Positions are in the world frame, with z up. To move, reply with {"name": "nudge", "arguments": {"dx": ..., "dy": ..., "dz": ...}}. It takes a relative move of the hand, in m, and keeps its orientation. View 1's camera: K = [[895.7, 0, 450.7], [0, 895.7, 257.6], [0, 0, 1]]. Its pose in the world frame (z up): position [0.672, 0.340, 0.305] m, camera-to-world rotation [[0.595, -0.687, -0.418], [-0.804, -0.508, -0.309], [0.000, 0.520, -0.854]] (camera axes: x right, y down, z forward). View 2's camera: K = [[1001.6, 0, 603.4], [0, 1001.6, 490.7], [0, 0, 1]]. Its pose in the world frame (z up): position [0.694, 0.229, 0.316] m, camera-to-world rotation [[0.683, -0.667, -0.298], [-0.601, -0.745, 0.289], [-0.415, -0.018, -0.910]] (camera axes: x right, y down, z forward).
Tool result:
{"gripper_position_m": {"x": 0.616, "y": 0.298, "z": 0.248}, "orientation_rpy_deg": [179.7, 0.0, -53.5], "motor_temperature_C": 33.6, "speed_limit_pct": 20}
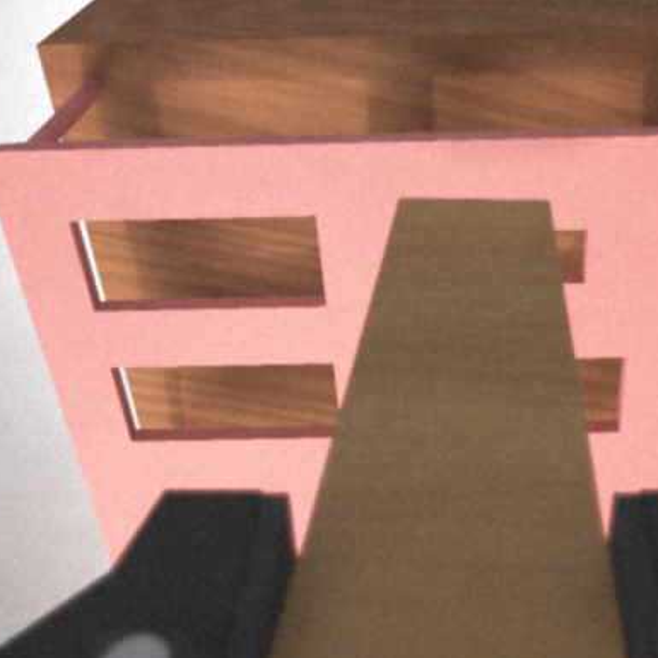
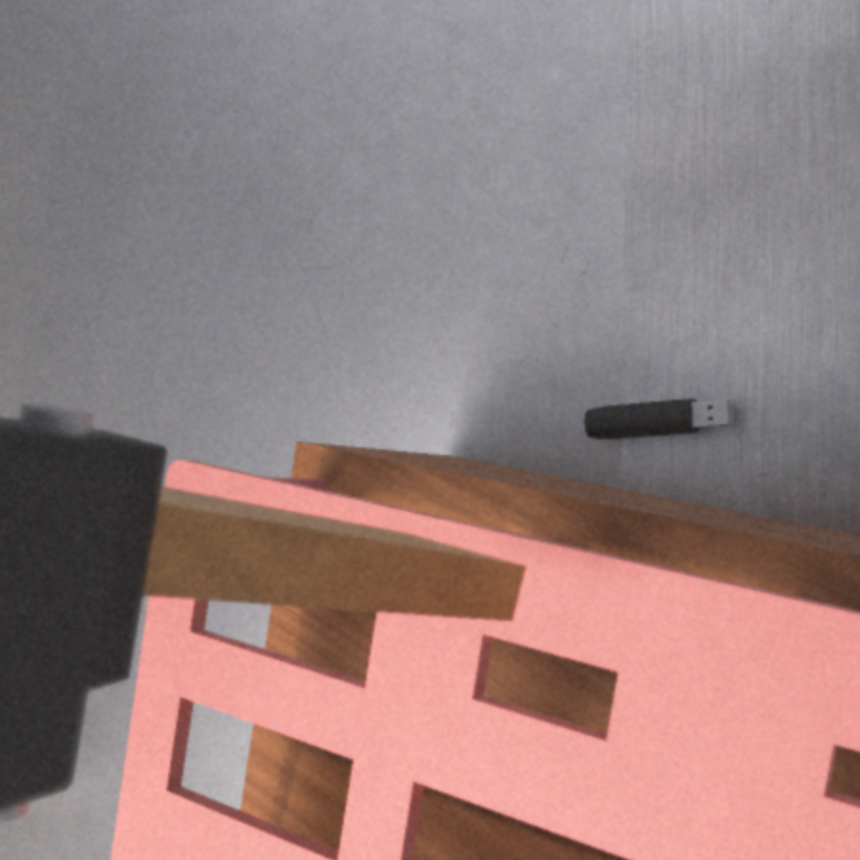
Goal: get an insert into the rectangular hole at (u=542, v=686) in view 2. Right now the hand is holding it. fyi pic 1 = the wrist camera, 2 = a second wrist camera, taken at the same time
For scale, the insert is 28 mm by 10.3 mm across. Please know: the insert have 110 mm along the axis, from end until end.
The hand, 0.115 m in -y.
{"name": "nudge", "arguments": {"dx": 0.000, "dy": -0.115, "dz": 0.000}}
